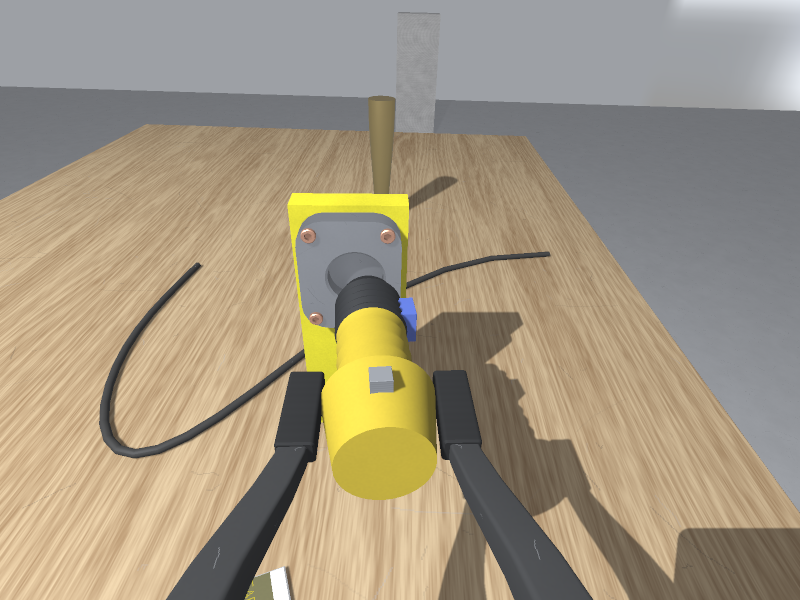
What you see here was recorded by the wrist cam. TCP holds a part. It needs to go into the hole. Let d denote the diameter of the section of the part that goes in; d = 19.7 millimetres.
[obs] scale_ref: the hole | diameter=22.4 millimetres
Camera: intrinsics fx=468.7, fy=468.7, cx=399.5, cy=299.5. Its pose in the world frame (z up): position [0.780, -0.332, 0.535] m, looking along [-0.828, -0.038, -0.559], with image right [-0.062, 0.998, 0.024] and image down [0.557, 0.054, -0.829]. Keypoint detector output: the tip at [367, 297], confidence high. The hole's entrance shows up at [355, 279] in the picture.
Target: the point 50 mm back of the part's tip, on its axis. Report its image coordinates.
[376, 385]

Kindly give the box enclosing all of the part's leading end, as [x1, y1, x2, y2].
[342, 275, 391, 318]

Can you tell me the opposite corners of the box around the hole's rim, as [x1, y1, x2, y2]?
[327, 254, 383, 301]

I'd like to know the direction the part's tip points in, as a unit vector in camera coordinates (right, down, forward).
[-0.11, -0.50, 0.86]

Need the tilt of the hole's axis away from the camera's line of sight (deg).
32 degrees

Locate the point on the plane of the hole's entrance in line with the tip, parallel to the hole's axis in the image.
[368, 278]

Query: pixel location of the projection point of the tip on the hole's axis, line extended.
[354, 298]

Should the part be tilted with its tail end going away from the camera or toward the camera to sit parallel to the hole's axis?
away

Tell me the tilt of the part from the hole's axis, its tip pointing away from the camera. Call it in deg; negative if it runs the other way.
+4

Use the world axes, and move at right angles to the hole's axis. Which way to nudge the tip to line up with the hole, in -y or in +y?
-y

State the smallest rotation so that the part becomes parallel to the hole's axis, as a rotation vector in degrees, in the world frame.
[0, 4, -4]

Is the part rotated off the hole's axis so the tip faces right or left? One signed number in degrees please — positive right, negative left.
-4

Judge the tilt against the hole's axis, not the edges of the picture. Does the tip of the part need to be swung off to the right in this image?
Yes.

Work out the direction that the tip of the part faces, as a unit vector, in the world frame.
[-0.98, -0.17, -0.07]

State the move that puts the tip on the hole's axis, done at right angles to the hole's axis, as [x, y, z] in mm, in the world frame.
[0.5, -5.0, -0.3]

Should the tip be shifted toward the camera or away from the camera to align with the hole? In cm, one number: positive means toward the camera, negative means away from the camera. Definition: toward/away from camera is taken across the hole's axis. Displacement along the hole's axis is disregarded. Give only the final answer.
-0.07
